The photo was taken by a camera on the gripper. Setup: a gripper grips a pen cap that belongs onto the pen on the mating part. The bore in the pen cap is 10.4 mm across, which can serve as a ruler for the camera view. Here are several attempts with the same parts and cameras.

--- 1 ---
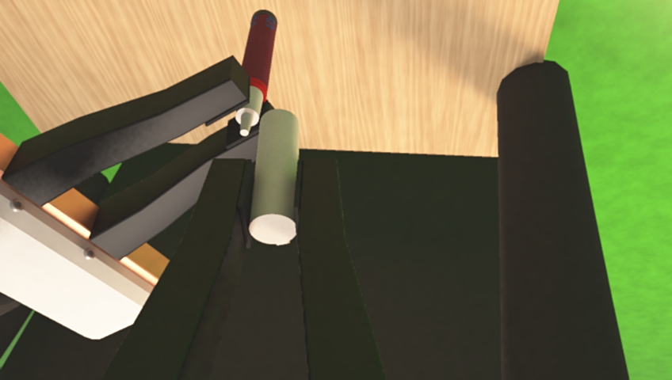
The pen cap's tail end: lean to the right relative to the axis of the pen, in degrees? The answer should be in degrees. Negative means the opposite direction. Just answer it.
1.6
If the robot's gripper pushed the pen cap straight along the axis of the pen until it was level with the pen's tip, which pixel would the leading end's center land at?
x=280, y=120
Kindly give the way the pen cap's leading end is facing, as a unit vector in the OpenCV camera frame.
[-0.04, -0.73, 0.68]
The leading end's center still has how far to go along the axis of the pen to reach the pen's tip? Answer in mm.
2.1 mm

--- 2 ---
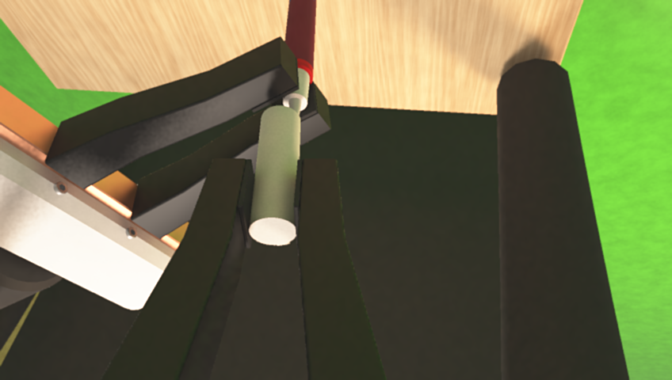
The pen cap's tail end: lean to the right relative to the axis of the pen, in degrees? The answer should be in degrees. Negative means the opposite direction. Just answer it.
1.2
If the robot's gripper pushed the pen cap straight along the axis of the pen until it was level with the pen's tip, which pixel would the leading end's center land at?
x=281, y=119
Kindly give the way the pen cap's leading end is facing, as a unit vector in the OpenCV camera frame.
[-0.02, -0.77, 0.64]
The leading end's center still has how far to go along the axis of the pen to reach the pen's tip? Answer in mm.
0.4 mm

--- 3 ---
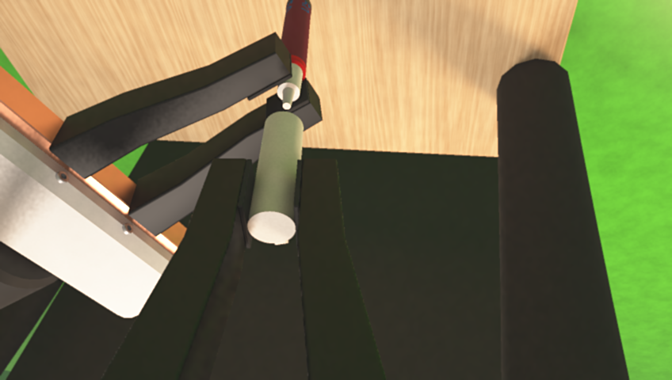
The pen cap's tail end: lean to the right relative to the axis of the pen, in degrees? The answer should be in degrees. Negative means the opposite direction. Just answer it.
0.0
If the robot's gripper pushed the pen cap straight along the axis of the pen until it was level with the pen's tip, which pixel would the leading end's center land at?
x=286, y=106
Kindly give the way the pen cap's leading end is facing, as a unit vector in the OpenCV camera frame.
[0.00, -0.70, 0.71]
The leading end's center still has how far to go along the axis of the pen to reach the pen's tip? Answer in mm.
12.0 mm

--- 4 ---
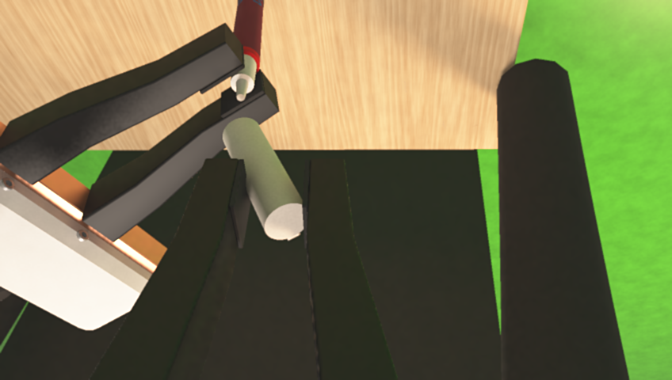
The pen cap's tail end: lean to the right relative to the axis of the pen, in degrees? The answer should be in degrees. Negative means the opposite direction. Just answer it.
18.5
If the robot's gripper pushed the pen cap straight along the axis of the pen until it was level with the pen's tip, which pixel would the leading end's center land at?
x=243, y=111
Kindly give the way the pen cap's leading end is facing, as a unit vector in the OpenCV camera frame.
[-0.41, -0.61, 0.68]
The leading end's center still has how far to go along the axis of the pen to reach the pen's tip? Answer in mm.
12.7 mm

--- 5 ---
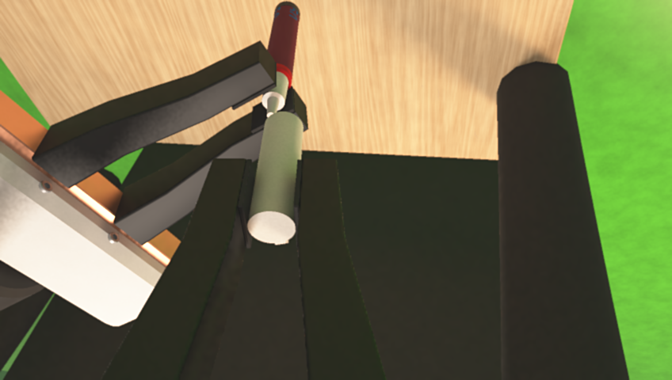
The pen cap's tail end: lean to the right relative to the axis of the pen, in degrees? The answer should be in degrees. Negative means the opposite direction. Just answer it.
0.0
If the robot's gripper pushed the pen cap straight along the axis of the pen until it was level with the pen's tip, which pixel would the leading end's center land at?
x=285, y=112
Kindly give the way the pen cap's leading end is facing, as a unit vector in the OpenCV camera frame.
[0.00, -0.70, 0.72]
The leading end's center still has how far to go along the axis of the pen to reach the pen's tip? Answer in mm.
8.3 mm

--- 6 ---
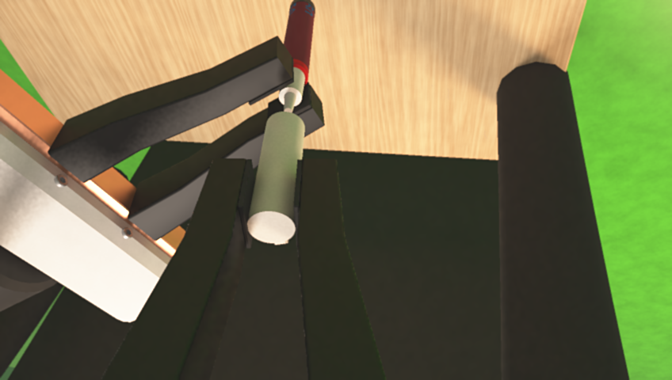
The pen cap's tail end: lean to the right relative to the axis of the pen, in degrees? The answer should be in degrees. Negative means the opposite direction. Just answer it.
0.0
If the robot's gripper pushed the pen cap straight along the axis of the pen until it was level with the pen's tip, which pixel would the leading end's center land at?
x=287, y=112
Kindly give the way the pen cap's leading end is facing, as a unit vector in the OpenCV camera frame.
[0.01, -0.70, 0.72]
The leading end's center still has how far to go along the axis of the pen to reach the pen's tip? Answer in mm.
8.4 mm

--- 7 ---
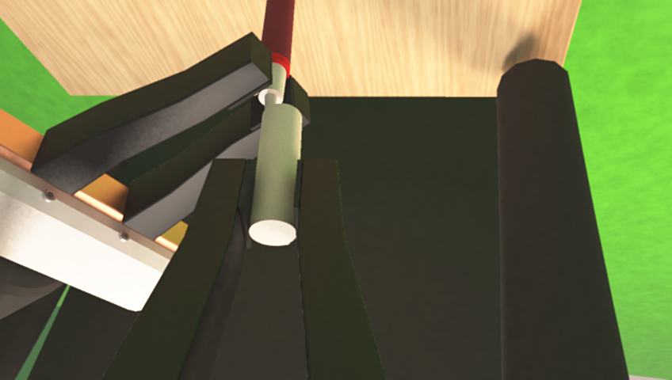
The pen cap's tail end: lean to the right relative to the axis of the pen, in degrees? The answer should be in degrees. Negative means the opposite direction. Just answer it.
0.0
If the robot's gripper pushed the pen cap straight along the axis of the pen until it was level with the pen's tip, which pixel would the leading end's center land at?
x=282, y=116
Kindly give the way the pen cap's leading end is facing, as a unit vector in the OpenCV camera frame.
[-0.01, -0.80, 0.60]
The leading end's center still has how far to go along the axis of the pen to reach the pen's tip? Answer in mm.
0.2 mm

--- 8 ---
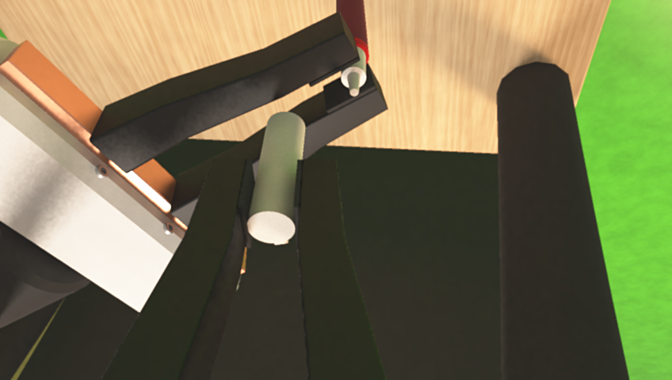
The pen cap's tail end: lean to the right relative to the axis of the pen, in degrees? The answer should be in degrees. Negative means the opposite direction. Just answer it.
-1.0
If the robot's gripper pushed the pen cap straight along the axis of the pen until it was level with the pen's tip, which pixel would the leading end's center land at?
x=286, y=124
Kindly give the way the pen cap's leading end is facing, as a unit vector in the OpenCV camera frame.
[0.02, -0.70, 0.72]
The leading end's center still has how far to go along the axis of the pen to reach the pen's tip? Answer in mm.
1.1 mm
